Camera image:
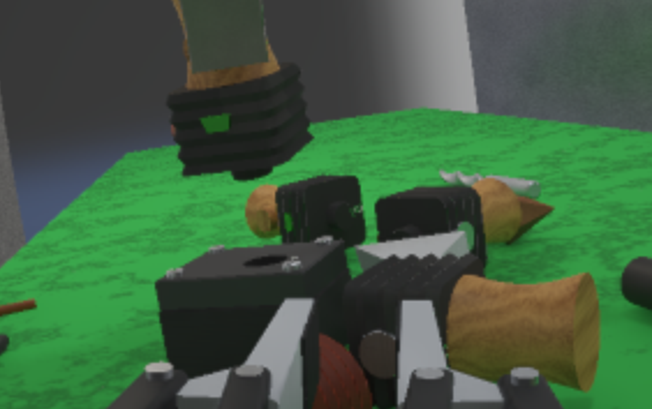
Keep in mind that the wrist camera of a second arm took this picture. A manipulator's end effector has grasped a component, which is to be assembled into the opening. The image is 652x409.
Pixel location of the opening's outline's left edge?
[243, 264]
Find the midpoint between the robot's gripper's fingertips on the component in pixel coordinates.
[233, 68]
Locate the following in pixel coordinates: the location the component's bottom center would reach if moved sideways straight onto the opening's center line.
[251, 172]
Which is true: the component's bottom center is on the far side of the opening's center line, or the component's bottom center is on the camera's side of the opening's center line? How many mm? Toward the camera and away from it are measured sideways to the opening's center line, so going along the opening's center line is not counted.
Hard to tell from this view: probably between 13 mm to the camera's side and 3 mm to the far side. A closer look or another angle would help.
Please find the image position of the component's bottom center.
[253, 174]
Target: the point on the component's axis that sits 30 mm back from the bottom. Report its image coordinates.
[234, 85]
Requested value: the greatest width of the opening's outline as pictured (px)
46 px
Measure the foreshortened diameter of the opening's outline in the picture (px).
9 px
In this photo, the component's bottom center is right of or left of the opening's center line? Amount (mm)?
0 mm
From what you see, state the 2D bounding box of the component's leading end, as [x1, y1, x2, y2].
[233, 168, 272, 181]
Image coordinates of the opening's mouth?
[265, 260]
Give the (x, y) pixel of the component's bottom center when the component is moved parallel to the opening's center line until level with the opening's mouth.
[267, 264]
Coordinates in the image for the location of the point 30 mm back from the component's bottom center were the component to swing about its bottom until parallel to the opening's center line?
[239, 84]
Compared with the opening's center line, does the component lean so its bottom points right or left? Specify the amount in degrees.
right, 3 deg
